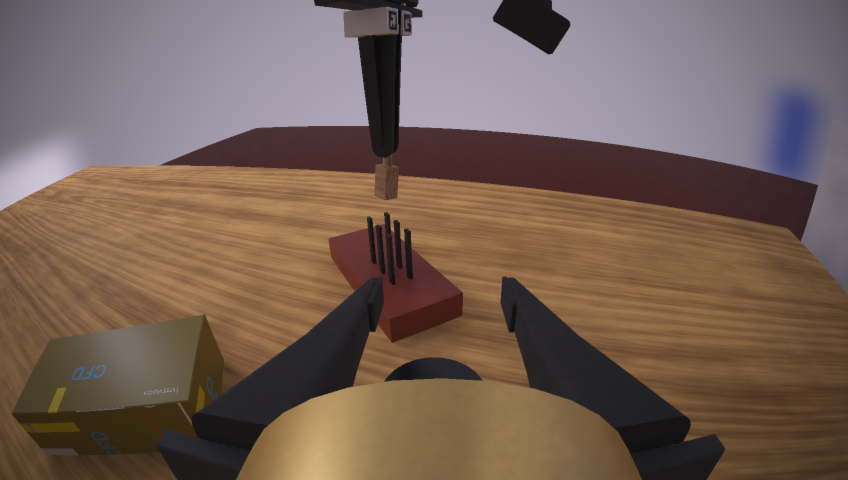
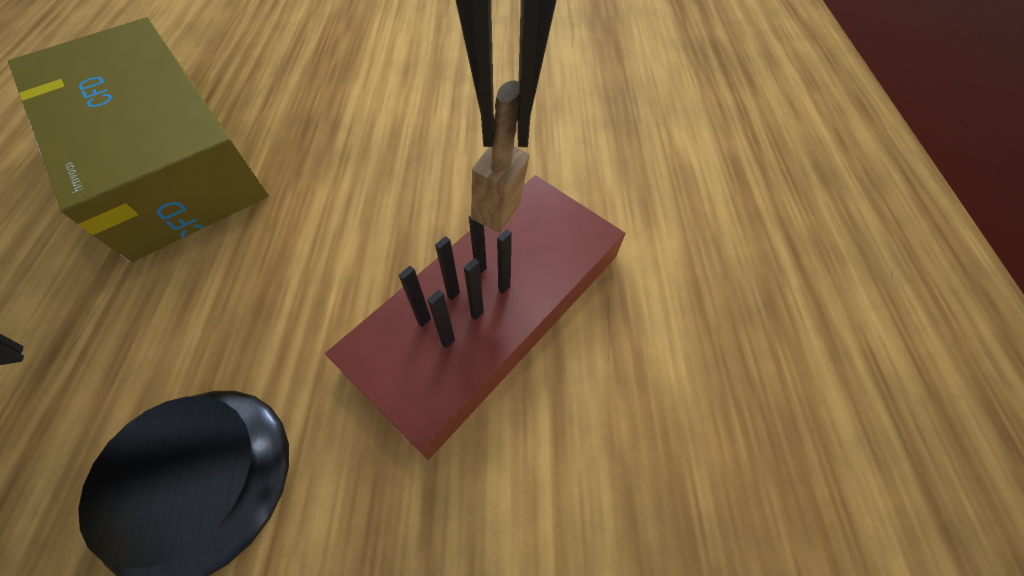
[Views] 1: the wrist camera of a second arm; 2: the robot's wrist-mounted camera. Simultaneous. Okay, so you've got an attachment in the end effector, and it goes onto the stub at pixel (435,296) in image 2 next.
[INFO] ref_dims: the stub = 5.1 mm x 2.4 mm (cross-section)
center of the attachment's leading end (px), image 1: (385, 196)
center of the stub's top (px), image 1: (407, 230)
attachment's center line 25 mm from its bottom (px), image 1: (387, 163)
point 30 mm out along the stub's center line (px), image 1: (405, 188)
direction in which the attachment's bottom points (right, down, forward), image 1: [-0.07, 0.91, 0.41]
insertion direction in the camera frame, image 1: [0.03, 0.89, 0.46]
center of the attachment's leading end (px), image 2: (495, 211)
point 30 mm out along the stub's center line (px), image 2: (419, 241)
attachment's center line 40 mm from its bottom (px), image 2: (506, 112)
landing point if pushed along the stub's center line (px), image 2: (496, 238)
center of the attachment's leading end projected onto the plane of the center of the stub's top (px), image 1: (387, 215)

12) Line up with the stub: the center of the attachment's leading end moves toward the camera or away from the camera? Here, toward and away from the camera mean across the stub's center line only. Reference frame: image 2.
toward

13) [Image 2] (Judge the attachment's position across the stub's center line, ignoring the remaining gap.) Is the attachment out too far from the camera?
Yes

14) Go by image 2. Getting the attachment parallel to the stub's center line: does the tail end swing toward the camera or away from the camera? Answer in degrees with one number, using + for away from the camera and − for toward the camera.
5.1

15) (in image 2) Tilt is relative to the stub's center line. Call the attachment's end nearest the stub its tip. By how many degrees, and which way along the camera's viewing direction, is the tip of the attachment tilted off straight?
5.1° away from the camera

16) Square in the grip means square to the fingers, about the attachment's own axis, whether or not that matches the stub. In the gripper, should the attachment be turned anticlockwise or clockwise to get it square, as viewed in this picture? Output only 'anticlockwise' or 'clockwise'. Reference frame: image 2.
anticlockwise

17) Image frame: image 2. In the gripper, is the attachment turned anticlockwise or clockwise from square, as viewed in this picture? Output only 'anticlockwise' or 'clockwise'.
clockwise

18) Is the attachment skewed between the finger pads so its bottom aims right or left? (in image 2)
left

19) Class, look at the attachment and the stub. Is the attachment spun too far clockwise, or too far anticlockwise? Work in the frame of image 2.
anticlockwise

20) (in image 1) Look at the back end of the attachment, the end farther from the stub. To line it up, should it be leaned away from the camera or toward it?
Toward it
